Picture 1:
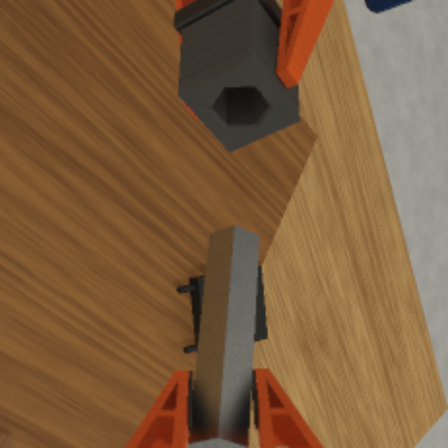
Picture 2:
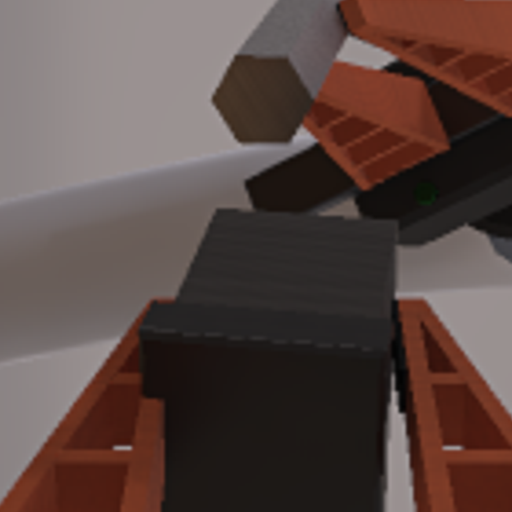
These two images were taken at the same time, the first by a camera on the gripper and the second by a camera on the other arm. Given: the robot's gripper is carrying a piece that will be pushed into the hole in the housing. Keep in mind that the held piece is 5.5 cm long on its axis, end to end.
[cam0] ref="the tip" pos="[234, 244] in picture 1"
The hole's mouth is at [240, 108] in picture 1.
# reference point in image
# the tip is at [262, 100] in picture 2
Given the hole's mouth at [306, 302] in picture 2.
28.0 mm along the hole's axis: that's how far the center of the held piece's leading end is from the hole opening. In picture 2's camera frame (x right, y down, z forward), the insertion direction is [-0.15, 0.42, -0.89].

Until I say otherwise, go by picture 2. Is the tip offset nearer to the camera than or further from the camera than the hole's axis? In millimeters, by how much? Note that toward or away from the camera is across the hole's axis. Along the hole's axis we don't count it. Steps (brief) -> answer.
Picture 2: tip at [262, 100], hole at [306, 302]
Picture 1: tip at [234, 244], hole at [240, 108]
Let g be the gap along the axis, d the offset away from picture 2's camera, and s the offset to the right in picture 2
s ≈ -13.4 mm
In picture 2 it looks 23.3 mm out along the axis: 0.51 g - 0.86 d - 0.07 s = 23.3
In picture 1 it looks -1.4 mm across the axis (right is positive): -0.77 d + 0.64 s = -1.4
Solving: g = 28.1 mm, d = -9.3 mm
=> Nearer, 9.3 mm
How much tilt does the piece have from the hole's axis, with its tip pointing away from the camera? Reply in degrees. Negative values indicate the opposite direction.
-6
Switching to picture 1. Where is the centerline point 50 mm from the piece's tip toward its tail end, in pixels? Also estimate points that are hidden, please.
[220, 432]
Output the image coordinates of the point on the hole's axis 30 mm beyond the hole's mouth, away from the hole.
[240, 207]
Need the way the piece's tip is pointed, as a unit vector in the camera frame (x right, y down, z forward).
[0.06, -0.81, 0.59]
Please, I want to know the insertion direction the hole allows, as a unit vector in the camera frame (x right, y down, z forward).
[0.01, -0.86, 0.52]
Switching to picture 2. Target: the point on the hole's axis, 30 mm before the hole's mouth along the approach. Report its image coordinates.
[338, 190]
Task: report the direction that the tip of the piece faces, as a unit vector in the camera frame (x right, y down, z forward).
[-0.15, 0.33, -0.93]
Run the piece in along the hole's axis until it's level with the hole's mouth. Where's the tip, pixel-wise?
[219, 193]
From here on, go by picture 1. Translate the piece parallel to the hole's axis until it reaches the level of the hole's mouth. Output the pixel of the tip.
[234, 156]
